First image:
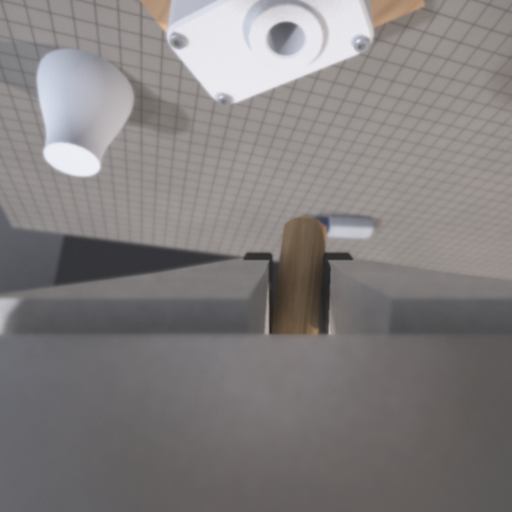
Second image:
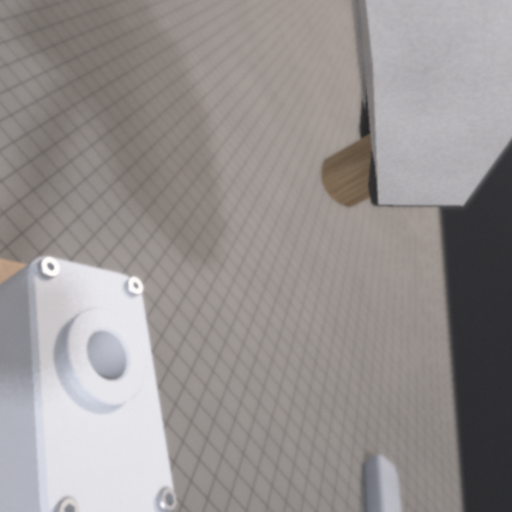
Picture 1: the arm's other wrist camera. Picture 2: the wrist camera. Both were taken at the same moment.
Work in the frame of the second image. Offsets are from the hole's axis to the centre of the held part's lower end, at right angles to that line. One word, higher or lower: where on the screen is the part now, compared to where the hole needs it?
higher

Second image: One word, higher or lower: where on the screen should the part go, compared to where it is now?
lower

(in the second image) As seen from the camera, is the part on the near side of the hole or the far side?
far

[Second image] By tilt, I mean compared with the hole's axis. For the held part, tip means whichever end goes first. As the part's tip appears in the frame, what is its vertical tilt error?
Tip tilted up

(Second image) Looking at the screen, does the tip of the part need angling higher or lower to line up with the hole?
Lower

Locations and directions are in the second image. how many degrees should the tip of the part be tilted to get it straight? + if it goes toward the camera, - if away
+6°

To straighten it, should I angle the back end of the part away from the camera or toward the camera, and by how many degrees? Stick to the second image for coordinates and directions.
Away from the camera, 6 degrees

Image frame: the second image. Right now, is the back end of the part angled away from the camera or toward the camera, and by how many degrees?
Toward the camera, 6 degrees
